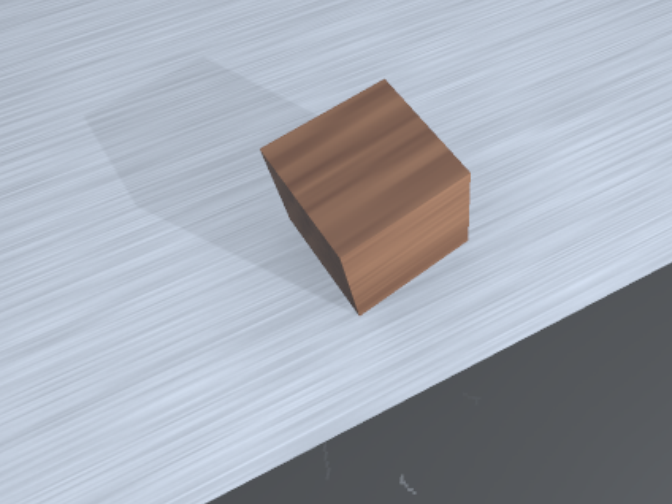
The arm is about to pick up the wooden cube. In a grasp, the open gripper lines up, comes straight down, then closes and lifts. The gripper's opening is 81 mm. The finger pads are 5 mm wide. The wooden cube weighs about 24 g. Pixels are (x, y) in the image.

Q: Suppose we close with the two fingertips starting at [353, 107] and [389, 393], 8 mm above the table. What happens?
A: It's held firmly, and lifts cleanly.
